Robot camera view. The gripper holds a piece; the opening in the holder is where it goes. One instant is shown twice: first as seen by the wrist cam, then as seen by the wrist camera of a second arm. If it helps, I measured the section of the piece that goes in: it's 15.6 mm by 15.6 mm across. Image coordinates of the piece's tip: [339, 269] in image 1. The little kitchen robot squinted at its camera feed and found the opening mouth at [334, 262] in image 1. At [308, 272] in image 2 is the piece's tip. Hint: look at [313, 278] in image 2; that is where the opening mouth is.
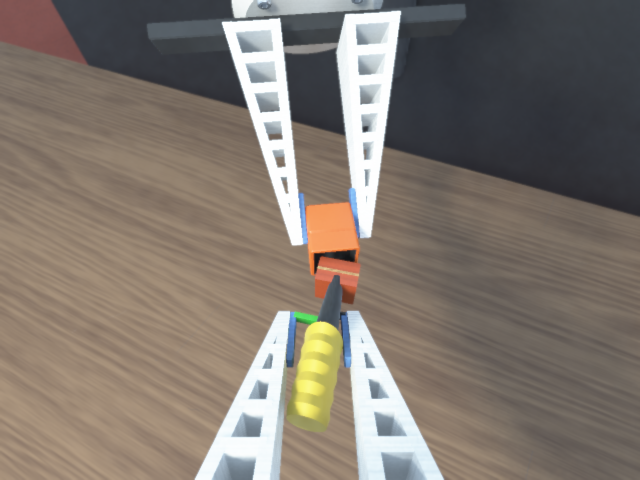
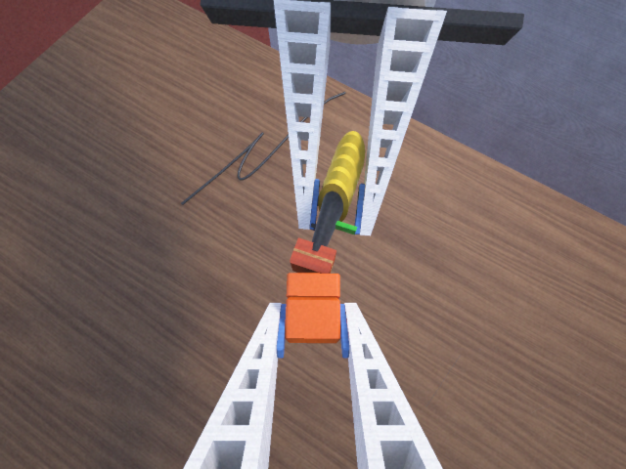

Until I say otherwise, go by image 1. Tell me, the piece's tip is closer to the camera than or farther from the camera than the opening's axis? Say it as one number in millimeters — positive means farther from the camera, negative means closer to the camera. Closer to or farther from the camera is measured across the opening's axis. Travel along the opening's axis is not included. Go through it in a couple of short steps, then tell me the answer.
Image 1: leading end at [339, 269], opening at [334, 262]
Image 2: leading end at [308, 272], opening at [313, 278]
Let g be the gap along the axis, d the offset away from image 1's camera, and s the offset to the right in image 1
s ≈ 1.6 mm
In image 1 it looks 3.1 mm out along the axis: 0.86 g + 0.51 d = 3.1
In image 2 it looks 2.1 mm out along the axis: 0.98 g - 0.19 d + 0.02 s = 2.1
Solving: g = 2.5 mm, d = 1.9 mm
Final answer: 1.9

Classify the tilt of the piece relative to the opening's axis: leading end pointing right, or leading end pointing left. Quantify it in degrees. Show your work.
Leading end at [339, 269]
50 mm back along its center line: [310, 403]
If it were straight, that would be at [361, 406]
The difference has a component of 49.8 px left
At about 3.15 px/mm, that's 49.8 / 3.15 = 15.8 mm
Its tail end leans asin(15.8 / 50) = 18° that way, so its leading end points right
Final answer: Right, 18°

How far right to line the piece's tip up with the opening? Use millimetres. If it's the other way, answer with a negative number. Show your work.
Leading end at [339, 269], opening at [334, 262]
Gap along the axis ≈ 2.5 mm
Pushed straight in, it lands at [338, 264]
Its miss has a component of 4.1 px right
Scale that way ≈ 2.48 px/mm
Offset = 4.1 / 2.48 = 1.7 mm
Final answer: -1.7

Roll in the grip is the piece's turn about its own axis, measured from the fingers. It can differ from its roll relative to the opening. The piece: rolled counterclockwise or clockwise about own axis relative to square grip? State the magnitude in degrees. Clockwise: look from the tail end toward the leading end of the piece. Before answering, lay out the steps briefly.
Across its leading end, its midline runs from [321, 266] to [357, 273]
Square in the fingers, that would run from [321, 266] to [357, 273]
So it's rolled about 0°
Final answer: 0°

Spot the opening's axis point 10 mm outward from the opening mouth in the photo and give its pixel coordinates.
[337, 284]

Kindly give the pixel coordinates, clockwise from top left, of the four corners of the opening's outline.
[314, 253], [355, 250], [352, 270], [315, 274]

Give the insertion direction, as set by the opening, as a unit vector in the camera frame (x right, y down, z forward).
[-0.11, -0.82, 0.57]

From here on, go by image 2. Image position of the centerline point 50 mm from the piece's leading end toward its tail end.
[346, 168]

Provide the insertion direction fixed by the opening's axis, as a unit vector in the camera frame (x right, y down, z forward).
[-0.01, 0.95, -0.32]

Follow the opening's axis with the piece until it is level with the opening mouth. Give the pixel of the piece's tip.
[308, 279]

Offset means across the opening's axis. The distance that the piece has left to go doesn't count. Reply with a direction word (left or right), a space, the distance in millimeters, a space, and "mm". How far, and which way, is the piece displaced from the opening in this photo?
left 1.8 mm
